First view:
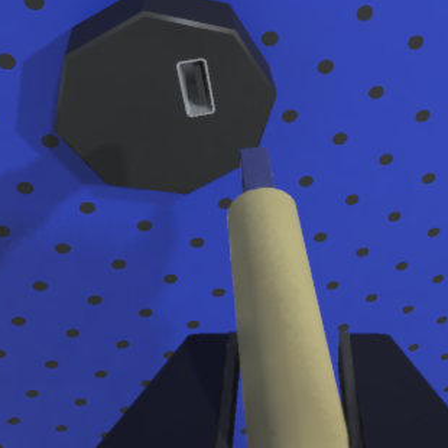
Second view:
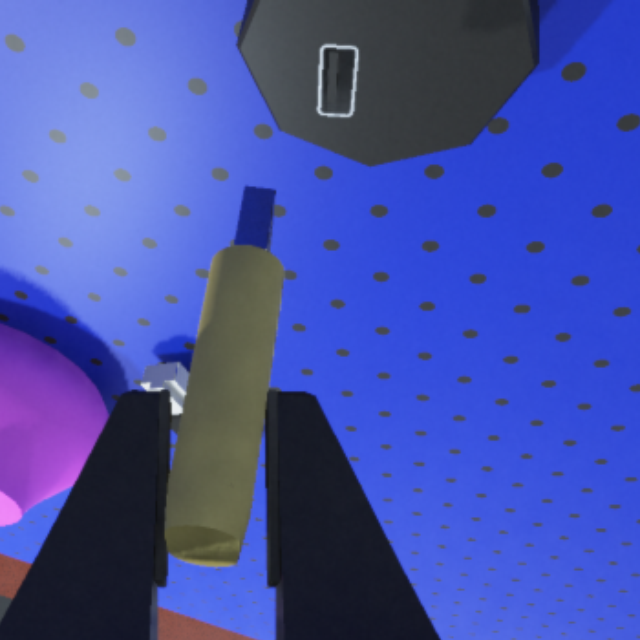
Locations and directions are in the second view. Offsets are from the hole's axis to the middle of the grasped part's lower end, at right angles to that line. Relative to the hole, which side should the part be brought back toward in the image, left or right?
Right

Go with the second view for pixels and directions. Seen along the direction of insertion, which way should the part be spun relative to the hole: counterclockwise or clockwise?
It should be spun counterclockwise.

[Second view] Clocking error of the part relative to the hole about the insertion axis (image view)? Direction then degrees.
CW 4 deg

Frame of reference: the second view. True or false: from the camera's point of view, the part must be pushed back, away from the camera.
False
